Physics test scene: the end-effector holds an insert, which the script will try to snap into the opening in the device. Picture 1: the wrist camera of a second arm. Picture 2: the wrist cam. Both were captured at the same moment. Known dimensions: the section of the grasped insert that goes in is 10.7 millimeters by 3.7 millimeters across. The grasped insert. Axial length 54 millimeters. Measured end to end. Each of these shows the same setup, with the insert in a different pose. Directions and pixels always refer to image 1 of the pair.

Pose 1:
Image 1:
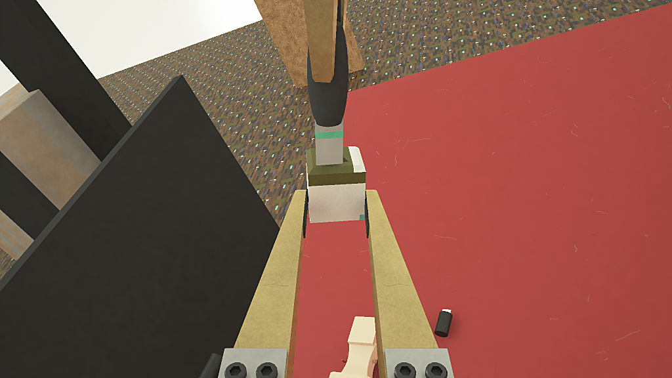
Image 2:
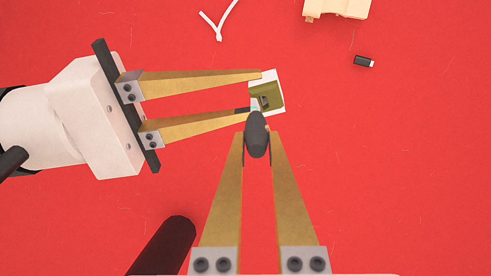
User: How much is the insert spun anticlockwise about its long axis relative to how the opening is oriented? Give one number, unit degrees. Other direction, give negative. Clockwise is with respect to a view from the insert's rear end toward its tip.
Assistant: 2

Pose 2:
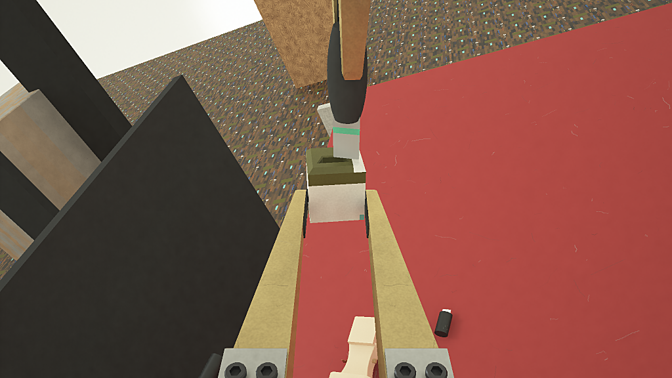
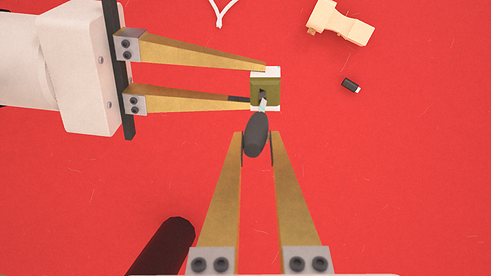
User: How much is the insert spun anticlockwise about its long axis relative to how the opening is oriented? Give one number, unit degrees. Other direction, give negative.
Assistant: -17
